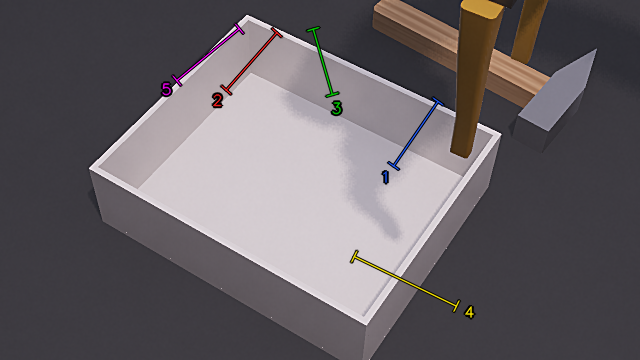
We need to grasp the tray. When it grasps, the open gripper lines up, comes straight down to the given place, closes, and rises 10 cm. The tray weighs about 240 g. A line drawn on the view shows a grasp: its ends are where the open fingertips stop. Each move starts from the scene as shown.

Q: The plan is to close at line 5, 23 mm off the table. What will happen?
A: The fingers miss it, and close on air.

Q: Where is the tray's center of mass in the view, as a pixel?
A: [299, 187]

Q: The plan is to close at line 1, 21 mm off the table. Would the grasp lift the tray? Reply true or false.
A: true

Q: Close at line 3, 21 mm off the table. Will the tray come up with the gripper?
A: No.
